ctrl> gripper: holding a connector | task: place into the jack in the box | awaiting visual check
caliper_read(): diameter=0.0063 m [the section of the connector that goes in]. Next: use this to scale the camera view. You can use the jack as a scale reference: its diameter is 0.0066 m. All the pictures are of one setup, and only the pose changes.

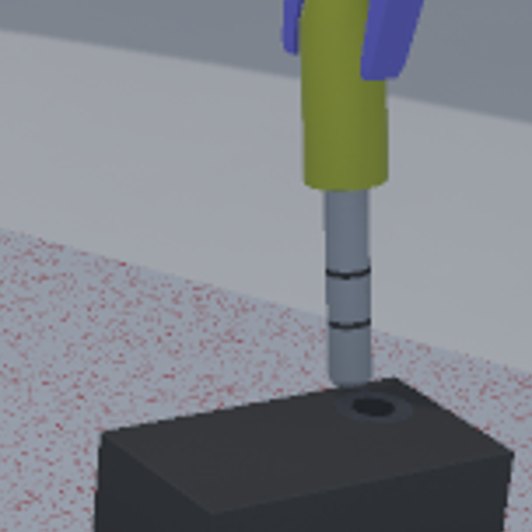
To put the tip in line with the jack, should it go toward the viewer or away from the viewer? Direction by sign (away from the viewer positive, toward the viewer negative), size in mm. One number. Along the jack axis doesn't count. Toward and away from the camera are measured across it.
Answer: -3

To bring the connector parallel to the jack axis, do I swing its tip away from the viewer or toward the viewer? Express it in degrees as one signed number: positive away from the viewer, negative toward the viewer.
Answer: 4

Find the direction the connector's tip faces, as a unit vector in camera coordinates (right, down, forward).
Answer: [0.07, 0.90, 0.44]

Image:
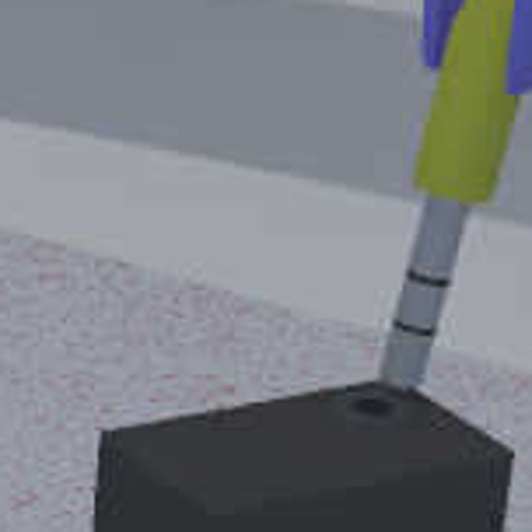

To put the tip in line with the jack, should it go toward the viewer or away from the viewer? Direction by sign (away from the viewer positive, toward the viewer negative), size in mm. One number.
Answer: -5

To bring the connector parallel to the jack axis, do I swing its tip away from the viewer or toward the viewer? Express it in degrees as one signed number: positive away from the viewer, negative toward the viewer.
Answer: 4

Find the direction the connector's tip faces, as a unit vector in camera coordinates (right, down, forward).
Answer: [-0.20, 0.87, 0.46]

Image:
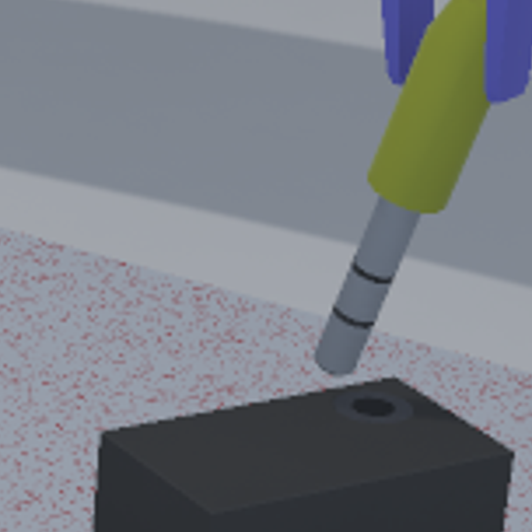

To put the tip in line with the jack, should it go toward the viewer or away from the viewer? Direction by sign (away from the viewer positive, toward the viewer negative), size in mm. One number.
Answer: -1

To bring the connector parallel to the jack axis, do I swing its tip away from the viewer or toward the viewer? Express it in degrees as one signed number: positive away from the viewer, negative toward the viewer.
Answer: -7

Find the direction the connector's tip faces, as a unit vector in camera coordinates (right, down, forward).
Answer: [-0.28, 0.74, 0.61]
